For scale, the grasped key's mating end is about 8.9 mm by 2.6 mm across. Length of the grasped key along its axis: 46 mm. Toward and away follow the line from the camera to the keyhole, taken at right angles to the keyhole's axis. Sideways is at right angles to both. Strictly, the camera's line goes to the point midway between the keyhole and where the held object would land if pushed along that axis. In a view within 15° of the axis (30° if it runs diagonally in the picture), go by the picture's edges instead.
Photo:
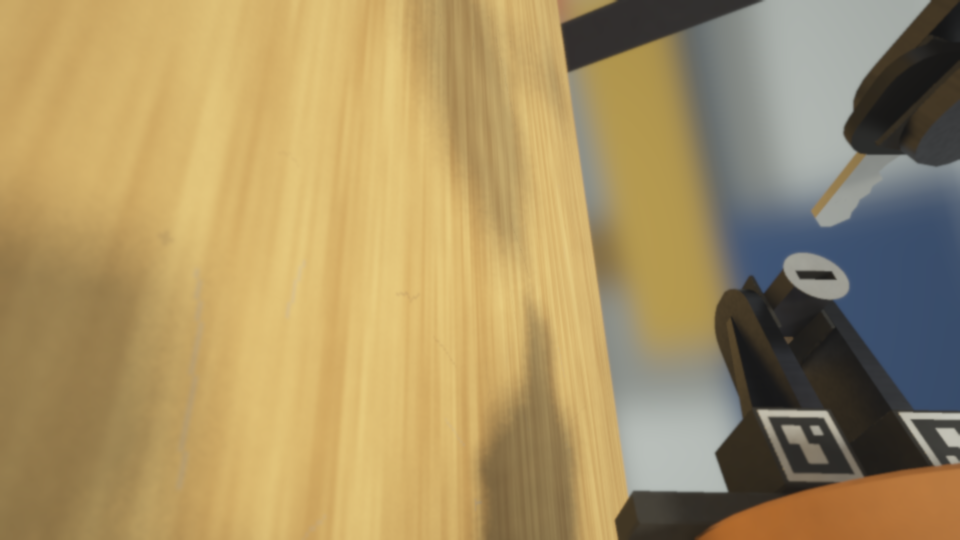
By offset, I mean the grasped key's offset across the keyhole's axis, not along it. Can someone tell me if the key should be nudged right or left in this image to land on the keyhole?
It should be nudged right.

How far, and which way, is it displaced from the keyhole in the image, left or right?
6.3 mm left

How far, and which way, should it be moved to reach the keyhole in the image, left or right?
6.3 mm right

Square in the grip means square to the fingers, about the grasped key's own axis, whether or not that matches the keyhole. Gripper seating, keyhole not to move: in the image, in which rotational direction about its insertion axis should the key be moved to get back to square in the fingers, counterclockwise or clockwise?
Counterclockwise

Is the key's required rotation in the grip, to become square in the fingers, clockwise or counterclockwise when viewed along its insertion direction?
Counterclockwise

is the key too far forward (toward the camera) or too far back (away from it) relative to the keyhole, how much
too far back, 13.6 mm

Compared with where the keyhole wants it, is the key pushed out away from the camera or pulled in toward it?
Pushed out

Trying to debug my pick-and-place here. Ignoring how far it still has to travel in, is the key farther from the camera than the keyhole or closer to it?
Farther
